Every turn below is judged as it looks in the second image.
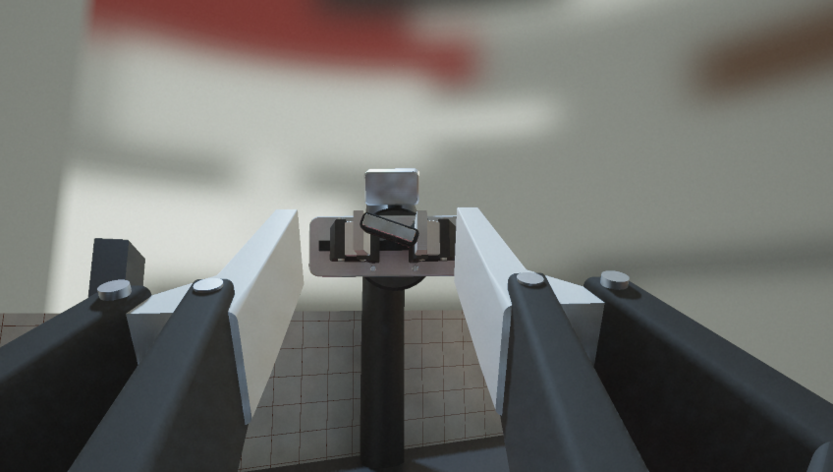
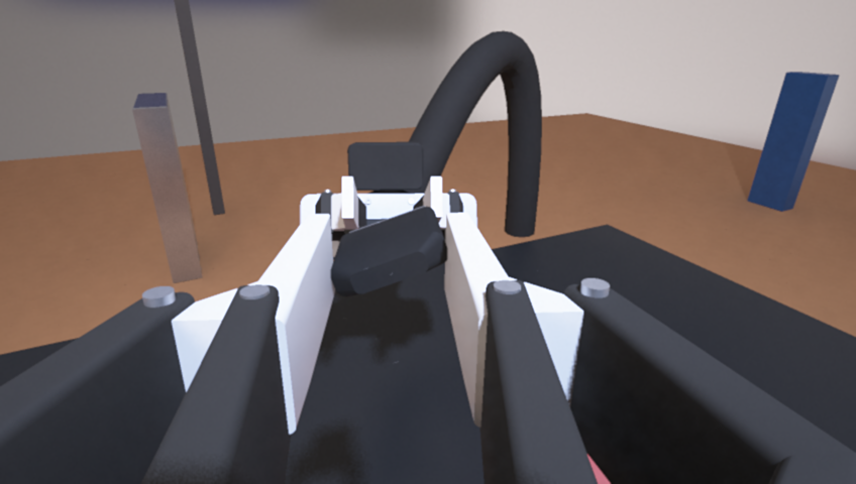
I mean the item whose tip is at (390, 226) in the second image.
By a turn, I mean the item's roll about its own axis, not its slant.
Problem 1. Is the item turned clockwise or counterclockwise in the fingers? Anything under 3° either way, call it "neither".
Counterclockwise
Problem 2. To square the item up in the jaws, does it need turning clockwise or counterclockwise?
Clockwise
